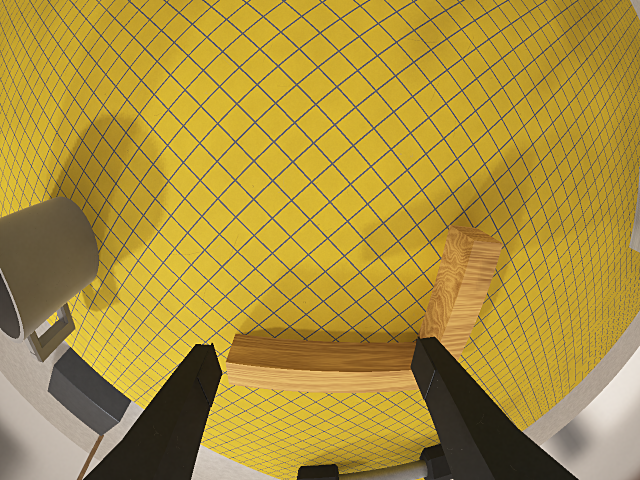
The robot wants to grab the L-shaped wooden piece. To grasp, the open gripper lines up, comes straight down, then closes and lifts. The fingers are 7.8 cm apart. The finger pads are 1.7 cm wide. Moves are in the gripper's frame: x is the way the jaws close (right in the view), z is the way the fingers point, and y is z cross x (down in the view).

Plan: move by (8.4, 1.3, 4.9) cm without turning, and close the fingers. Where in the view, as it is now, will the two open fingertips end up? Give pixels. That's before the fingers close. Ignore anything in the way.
(393, 311) and (500, 298)

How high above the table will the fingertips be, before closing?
1.5 cm

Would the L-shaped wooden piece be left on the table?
No.
